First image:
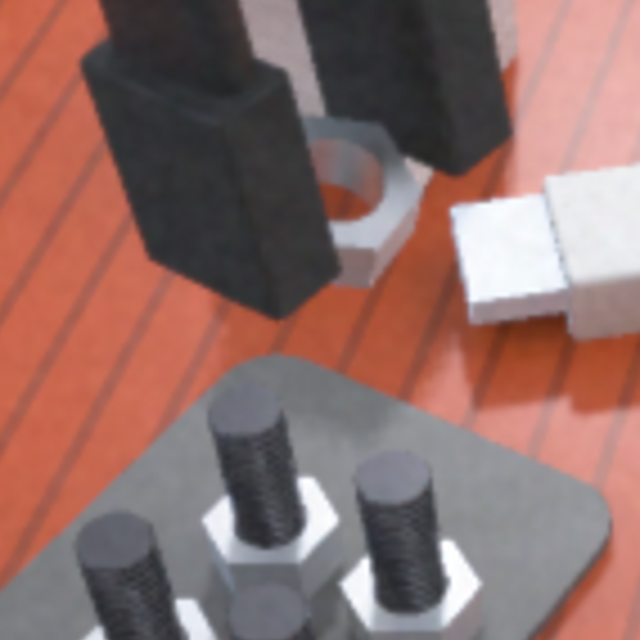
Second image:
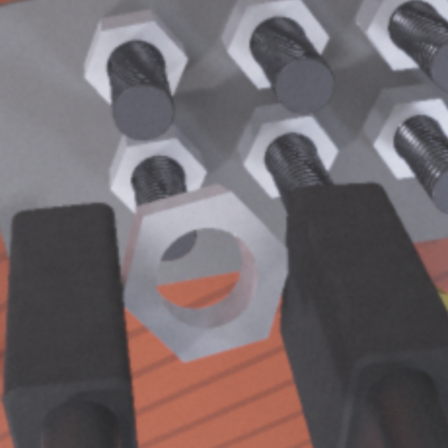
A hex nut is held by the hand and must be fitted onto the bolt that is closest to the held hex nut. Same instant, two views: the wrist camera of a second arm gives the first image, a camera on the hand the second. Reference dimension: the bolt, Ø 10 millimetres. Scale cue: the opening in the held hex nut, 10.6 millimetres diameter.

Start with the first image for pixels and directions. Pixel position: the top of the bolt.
[392, 476]

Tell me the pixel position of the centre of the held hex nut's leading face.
[328, 223]

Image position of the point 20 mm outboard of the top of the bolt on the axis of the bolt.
[373, 363]

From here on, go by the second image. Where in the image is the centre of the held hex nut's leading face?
[195, 262]

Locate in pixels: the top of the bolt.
[143, 113]

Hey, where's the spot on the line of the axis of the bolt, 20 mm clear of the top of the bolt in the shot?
[153, 169]

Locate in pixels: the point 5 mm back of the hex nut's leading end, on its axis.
[202, 271]

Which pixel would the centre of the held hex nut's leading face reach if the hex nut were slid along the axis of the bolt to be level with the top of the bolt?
[163, 112]

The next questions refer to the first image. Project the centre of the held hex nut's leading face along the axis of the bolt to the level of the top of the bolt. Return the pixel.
[375, 490]

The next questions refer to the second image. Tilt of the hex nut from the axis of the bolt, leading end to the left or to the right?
left

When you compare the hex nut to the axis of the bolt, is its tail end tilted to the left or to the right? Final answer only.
right

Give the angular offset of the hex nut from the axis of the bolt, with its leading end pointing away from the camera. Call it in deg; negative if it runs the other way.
21

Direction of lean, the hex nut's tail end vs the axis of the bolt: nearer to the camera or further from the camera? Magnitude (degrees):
nearer, 21°

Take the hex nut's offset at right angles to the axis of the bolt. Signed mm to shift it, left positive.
3.0 mm

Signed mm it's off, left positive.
-3.0 mm
